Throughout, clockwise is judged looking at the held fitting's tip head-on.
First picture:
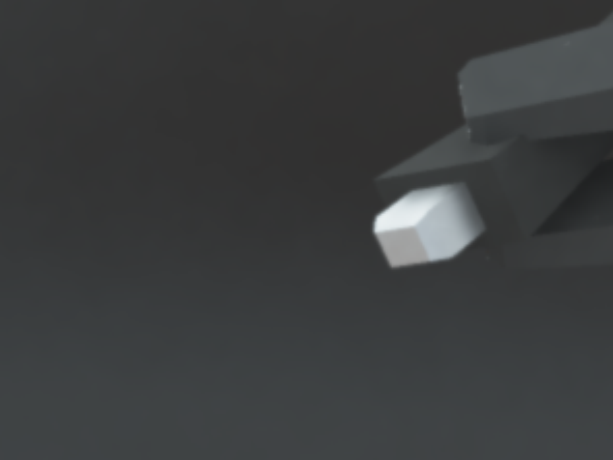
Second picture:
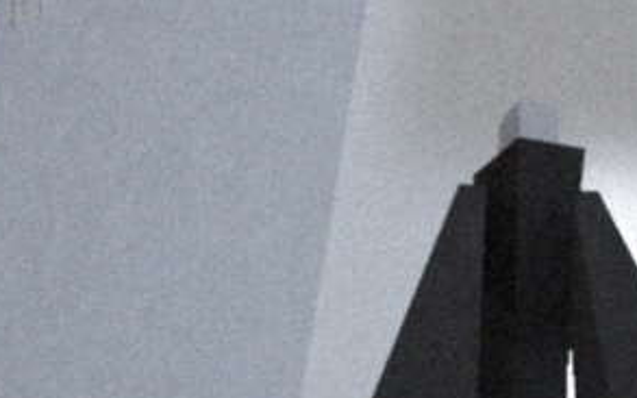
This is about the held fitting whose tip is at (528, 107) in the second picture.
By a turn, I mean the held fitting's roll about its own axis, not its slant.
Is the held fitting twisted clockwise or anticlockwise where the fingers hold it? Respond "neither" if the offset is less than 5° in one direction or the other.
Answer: Anticlockwise
